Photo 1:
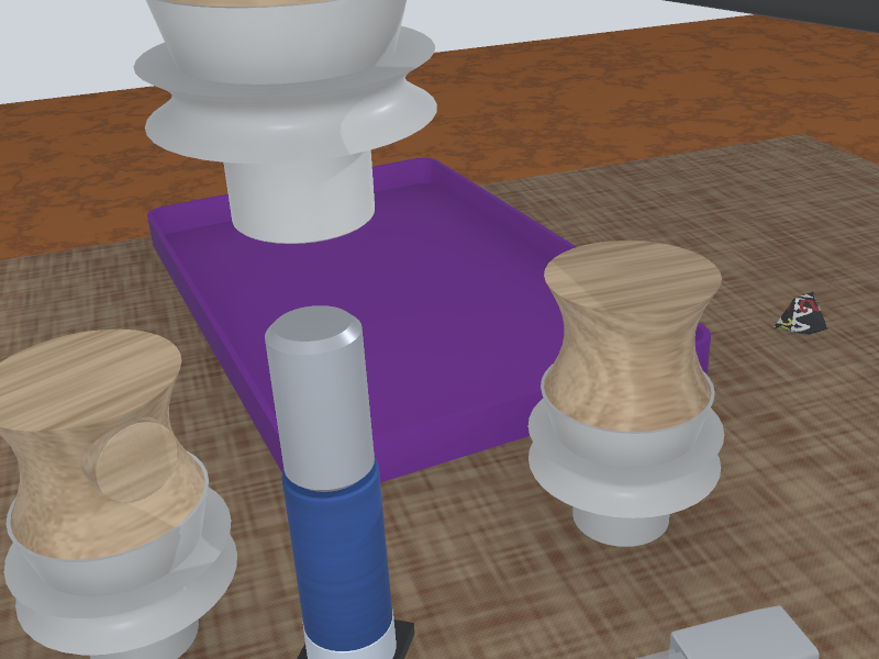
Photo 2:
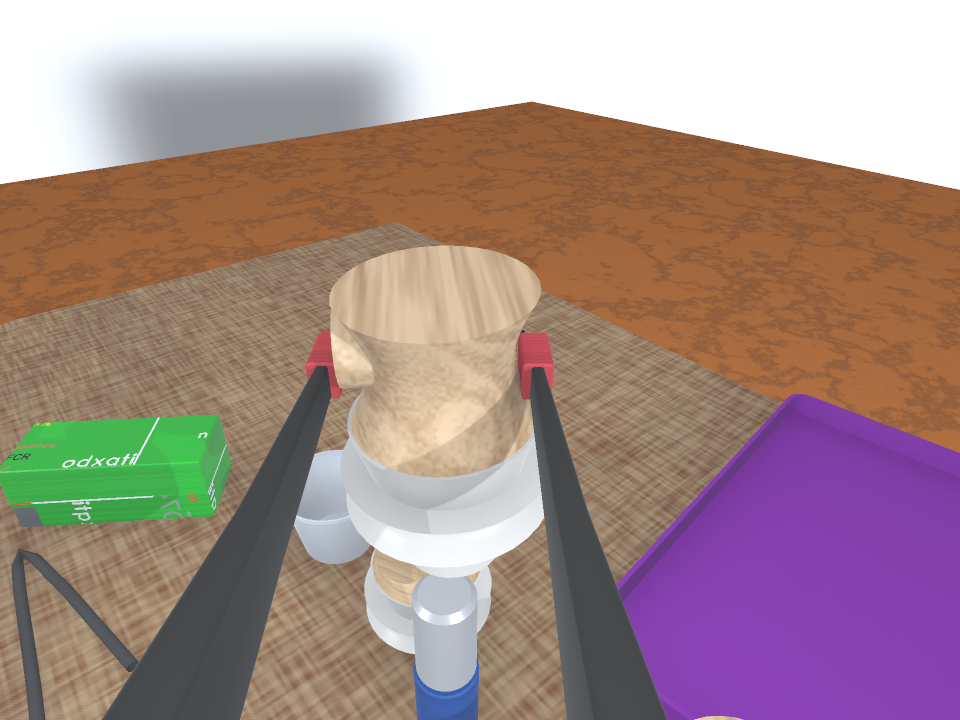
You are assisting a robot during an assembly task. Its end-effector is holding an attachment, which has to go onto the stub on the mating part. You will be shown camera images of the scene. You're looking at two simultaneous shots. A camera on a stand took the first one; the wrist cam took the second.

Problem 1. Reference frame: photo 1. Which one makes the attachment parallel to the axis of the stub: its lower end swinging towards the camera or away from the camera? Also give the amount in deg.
towards, 3°

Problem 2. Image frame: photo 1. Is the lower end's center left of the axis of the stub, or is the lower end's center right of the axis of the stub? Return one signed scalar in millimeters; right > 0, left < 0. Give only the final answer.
1

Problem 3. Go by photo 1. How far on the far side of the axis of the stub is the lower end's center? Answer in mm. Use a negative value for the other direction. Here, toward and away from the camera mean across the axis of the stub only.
3

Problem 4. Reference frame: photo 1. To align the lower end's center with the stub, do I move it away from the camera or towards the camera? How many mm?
towards, 3 mm
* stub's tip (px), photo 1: [312, 322]
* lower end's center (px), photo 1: [304, 214]
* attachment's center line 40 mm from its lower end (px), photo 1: [282, 11]
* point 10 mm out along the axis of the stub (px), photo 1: [307, 279]
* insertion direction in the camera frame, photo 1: [0.05, 0.89, 0.46]
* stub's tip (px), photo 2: [444, 592]
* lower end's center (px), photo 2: [453, 537]
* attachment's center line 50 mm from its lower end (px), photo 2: [443, 398]
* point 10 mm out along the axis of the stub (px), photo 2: [443, 570]
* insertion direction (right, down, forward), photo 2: [-0.01, 0.85, 0.53]
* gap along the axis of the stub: 23 mm
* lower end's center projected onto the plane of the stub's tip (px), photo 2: [453, 590]
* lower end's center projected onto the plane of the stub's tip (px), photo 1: [316, 316]
